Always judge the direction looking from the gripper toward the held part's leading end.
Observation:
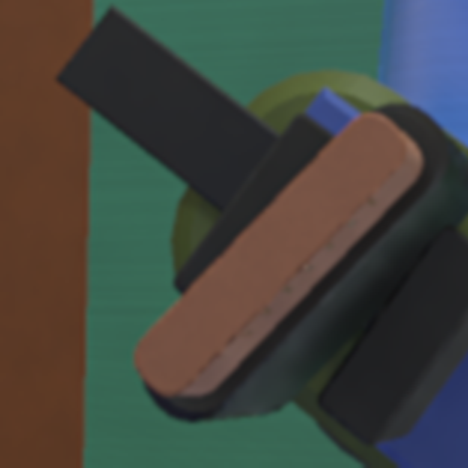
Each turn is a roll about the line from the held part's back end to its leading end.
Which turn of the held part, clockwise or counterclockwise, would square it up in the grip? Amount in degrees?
clockwise, 8°
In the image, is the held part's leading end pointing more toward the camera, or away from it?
toward
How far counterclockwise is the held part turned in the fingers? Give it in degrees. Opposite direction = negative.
8
